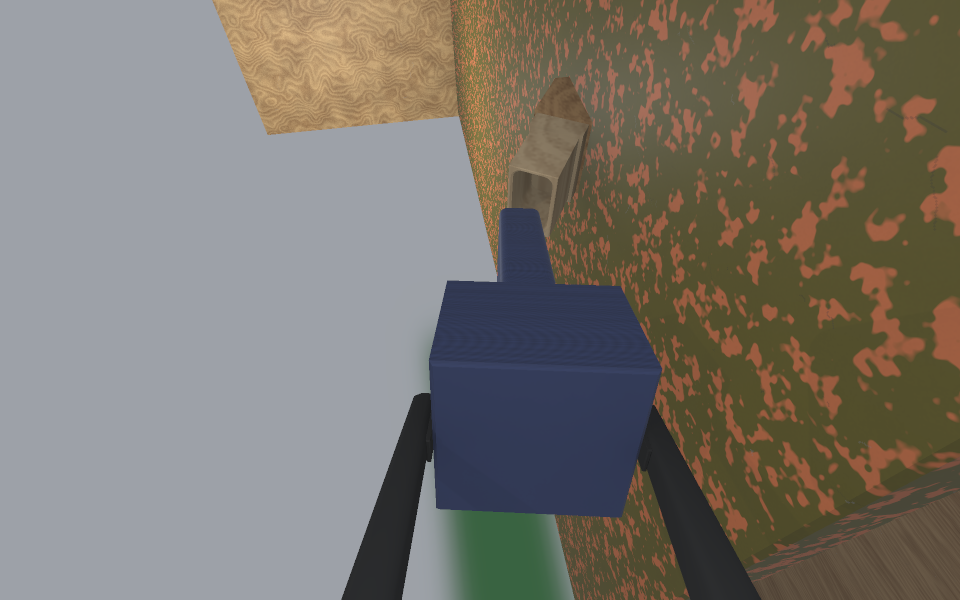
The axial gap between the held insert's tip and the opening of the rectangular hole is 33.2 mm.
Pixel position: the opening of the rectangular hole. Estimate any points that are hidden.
(529, 203)
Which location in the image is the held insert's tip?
(517, 243)
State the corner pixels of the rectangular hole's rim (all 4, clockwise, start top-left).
(512, 169), (553, 180), (545, 234), (509, 223)
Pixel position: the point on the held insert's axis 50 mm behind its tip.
(521, 288)
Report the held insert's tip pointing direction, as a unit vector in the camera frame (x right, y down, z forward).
[0.04, -0.49, 0.87]
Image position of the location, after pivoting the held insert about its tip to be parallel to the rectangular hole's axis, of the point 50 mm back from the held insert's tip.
(477, 317)
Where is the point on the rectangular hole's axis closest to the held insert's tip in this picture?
(507, 243)
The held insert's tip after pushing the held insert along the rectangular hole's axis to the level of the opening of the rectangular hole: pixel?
(539, 202)
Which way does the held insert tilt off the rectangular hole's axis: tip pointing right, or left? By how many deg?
Left, 12°
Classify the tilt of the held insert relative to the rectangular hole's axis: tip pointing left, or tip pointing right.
Left
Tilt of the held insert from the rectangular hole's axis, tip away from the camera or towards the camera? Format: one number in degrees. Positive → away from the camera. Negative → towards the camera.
31
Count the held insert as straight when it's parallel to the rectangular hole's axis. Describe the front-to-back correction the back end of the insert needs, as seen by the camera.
Leaning away from the camera
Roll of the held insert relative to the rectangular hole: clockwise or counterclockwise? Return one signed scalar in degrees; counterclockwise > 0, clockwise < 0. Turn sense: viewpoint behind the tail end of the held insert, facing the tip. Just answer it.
4
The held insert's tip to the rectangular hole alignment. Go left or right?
Left
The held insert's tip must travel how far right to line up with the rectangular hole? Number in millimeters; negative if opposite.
-4.4
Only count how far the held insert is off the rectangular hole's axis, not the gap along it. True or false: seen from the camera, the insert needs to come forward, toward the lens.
False
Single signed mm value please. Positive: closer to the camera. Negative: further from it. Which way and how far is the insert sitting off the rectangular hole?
4.4
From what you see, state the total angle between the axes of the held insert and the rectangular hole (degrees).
33°
